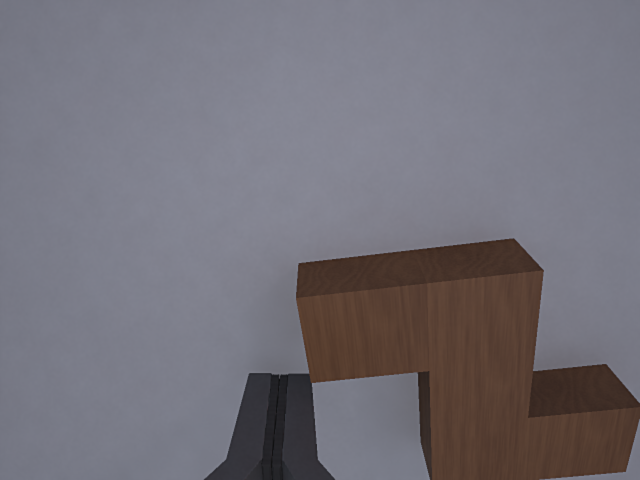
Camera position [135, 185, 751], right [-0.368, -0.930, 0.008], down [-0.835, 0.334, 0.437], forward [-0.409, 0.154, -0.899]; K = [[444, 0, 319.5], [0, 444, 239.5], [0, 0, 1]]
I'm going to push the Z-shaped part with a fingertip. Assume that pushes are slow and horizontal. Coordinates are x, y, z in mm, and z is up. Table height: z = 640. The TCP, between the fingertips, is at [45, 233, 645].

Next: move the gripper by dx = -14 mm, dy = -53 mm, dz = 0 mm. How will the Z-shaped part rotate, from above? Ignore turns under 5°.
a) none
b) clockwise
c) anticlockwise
a
